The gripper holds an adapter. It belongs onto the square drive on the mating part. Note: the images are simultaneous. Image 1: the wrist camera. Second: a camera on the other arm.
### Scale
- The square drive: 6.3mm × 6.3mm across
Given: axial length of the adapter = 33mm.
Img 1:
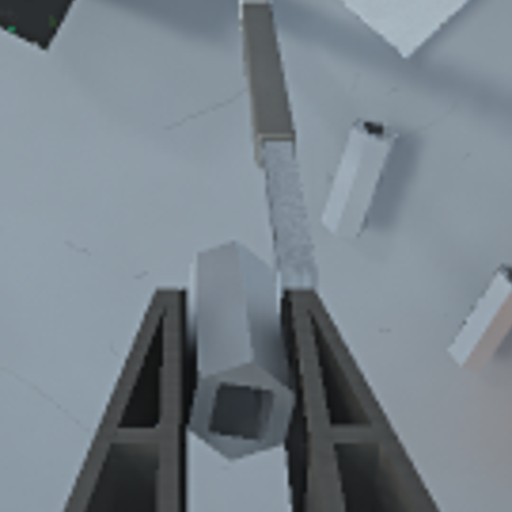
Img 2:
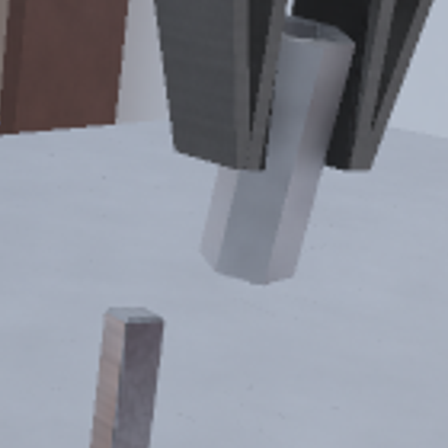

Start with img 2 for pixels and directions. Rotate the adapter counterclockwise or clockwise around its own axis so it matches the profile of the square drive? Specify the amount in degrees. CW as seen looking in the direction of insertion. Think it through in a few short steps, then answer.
Across its leading end, its midline runs from [206, 263] to [284, 267]
Matched to the square drive, that would run from [209, 266] to [281, 264]
So it's rolled about 11° clockwise
Answer: 11 deg counterclockwise
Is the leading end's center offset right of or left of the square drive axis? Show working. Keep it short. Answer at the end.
Leading end at [245, 265], square drive at [135, 312]
Gap along the axis ≈ 8.4 mm
Pushed straight on, it lands at [237, 325]
Its miss has a component of 103.2 px right
Scale that way ≈ 7.31 px/mm
Offset = 103.2 / 7.31 = 14.1 mm
Answer: Right
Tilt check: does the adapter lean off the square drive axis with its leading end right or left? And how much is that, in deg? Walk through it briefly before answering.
Leading end at [245, 265]
30 mm back along its center line: [299, 52]
If it were straight, that would be at [276, 41]
The difference has a component of 23.0 px right
At about 7.79 px/mm, that's 23.0 / 7.79 = 3.0 mm
Its back end leans asin(3.0 / 30) = 6° that way, so its leading end points left
Answer: 6 deg left
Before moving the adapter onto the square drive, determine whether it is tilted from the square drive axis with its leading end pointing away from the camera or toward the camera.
Away
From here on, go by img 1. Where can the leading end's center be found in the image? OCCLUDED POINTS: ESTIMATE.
[228, 280]
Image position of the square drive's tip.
[296, 288]
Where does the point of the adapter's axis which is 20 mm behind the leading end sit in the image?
[235, 352]
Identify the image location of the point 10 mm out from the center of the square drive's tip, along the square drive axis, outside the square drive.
[303, 331]
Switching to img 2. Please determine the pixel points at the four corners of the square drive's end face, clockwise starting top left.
[109, 307], [142, 306], [161, 316], [128, 317]
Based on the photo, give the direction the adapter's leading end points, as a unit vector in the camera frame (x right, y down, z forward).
[-0.18, 0.86, 0.47]
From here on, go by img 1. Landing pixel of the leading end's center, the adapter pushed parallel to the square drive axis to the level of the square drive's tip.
[226, 245]
